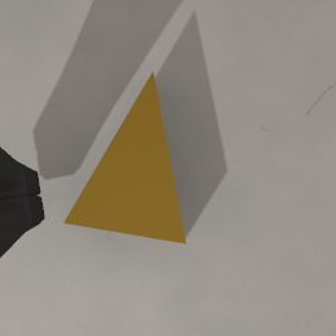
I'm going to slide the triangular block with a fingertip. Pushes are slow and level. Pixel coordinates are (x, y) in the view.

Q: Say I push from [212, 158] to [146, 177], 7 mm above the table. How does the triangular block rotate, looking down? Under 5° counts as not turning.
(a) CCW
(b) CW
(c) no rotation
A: c
